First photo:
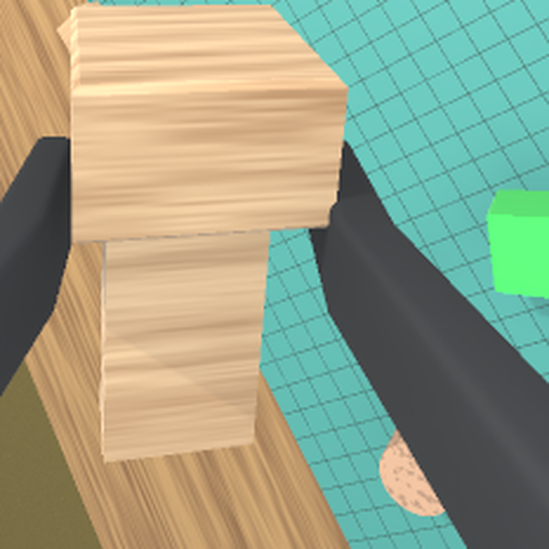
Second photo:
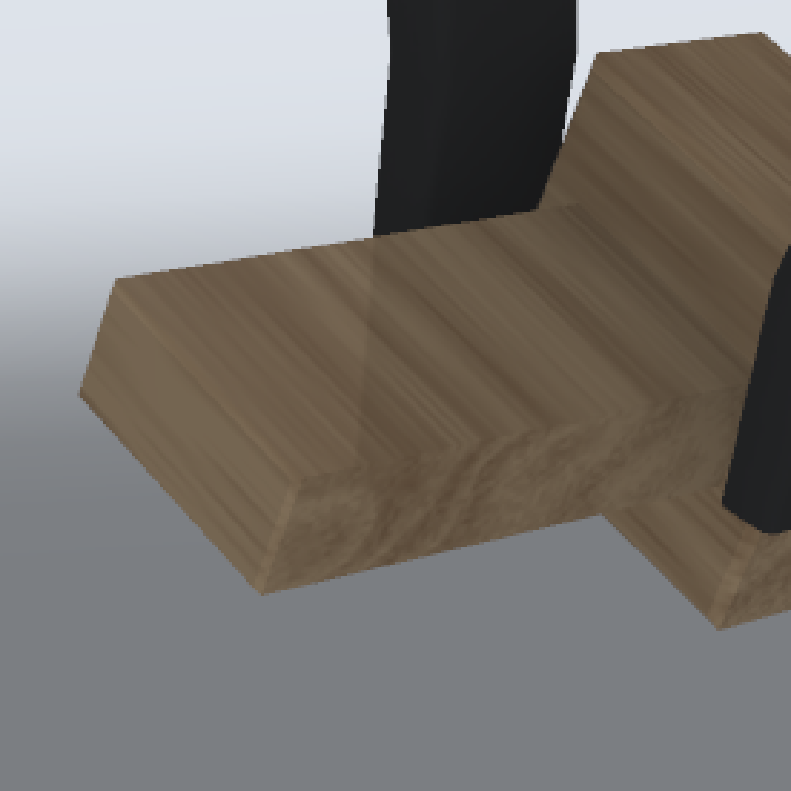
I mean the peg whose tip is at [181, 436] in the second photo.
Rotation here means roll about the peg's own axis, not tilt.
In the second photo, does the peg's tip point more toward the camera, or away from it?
toward

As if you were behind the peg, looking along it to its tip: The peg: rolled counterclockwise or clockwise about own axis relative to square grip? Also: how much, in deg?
counterclockwise, 10°

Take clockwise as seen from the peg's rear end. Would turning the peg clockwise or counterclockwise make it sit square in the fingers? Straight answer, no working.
clockwise
